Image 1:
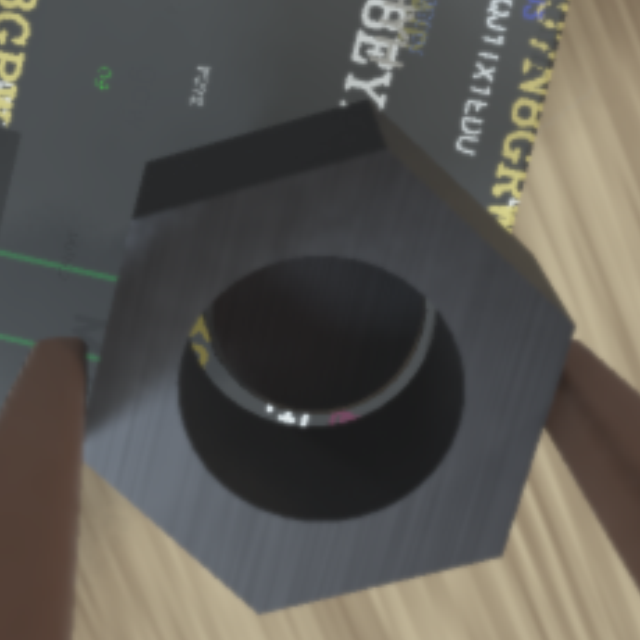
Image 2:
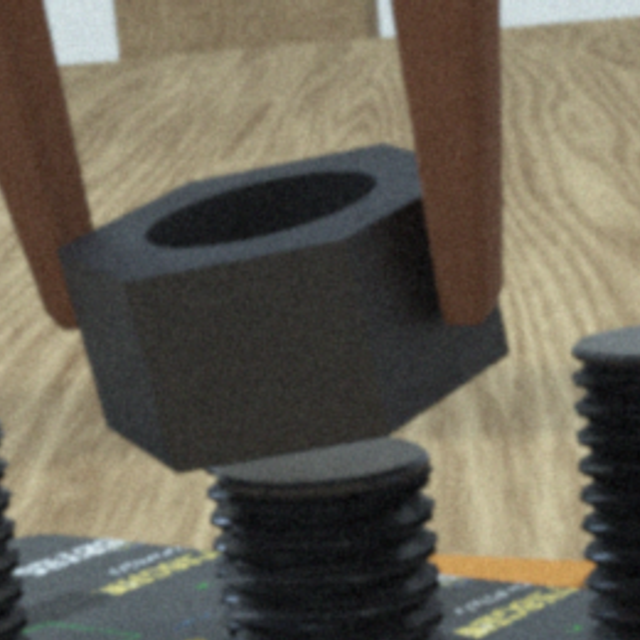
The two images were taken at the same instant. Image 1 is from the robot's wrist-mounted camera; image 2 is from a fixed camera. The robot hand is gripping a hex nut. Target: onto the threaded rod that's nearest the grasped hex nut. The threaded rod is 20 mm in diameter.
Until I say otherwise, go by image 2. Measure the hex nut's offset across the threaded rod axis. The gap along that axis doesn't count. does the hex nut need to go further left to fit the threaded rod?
no
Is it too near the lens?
No
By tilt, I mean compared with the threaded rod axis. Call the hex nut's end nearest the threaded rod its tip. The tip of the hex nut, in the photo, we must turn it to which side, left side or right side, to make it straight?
left
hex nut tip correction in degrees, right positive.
-8
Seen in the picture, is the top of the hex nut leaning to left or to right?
left
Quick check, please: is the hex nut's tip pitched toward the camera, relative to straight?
No
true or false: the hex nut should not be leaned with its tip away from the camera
true
